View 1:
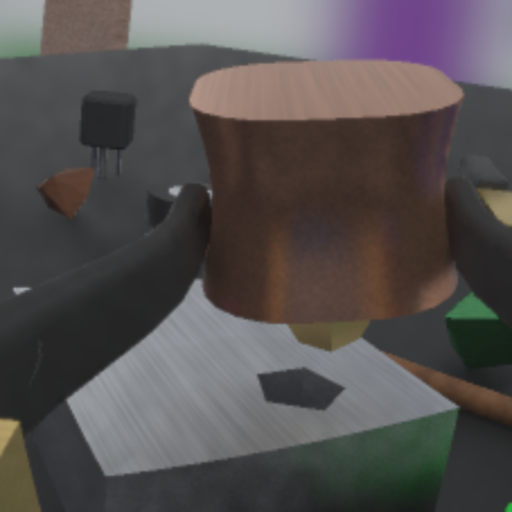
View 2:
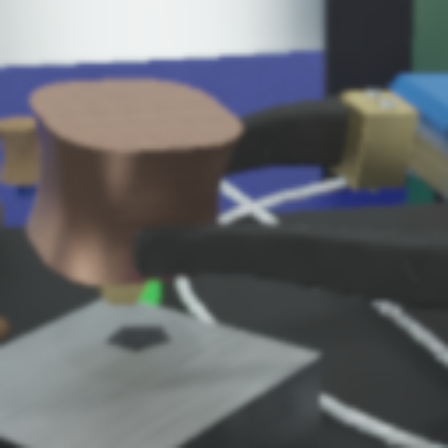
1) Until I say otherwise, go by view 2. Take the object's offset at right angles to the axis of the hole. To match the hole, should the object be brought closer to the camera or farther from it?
Closer

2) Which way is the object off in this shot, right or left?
It's off to the left.

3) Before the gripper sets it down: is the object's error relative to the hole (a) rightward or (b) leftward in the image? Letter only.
b

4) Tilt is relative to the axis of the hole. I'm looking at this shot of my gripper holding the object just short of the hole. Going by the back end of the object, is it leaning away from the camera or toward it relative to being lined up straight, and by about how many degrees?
Toward the camera, 7°

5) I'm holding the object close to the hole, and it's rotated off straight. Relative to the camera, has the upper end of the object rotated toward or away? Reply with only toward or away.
toward

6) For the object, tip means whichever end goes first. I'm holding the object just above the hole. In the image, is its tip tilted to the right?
No

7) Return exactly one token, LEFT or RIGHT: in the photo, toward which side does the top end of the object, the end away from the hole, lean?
RIGHT

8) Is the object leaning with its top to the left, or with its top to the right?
Top to the right

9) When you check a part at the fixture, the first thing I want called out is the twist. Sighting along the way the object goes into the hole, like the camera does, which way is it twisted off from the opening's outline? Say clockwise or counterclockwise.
clockwise
